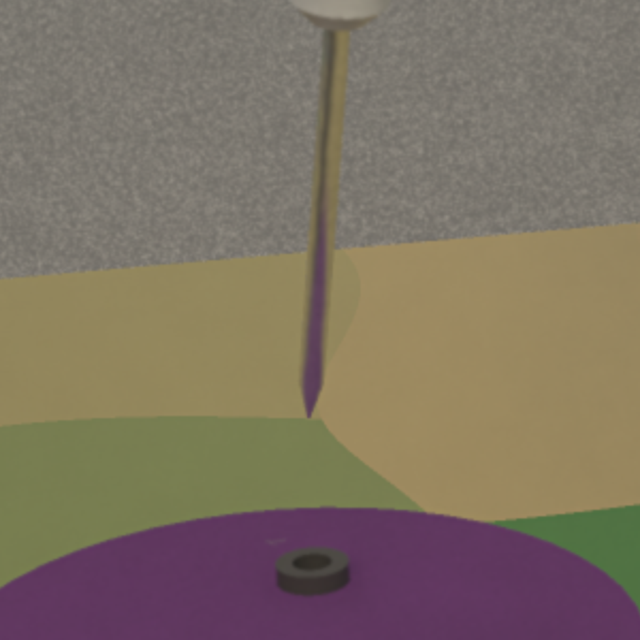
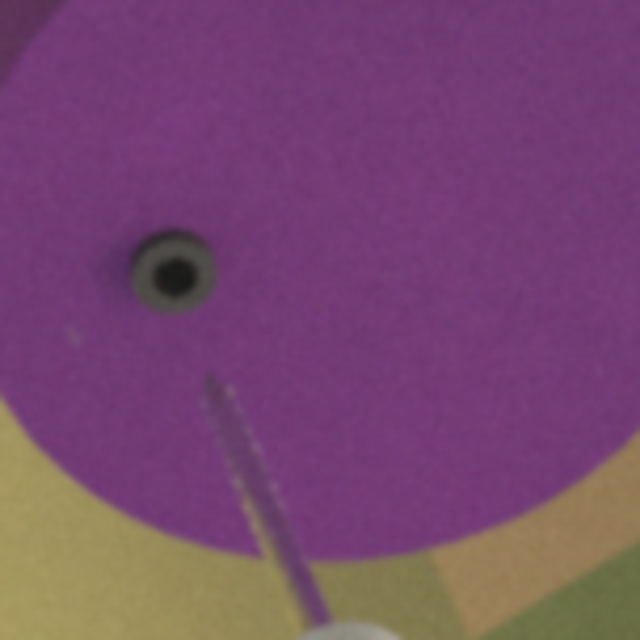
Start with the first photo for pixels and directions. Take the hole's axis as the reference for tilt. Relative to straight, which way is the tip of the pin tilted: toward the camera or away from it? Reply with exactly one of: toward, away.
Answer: away

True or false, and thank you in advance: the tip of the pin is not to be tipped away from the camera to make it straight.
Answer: True

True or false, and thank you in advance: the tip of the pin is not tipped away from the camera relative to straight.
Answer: False

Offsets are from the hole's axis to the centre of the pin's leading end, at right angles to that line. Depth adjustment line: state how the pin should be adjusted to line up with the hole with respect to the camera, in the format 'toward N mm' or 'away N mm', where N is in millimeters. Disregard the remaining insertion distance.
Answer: away 1.1 mm

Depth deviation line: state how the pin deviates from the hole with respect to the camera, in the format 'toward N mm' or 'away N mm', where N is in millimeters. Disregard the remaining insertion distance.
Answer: toward 1.1 mm

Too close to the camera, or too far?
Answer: Too close.

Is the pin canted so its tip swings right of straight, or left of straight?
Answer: Left

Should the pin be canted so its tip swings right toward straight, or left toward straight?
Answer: Right
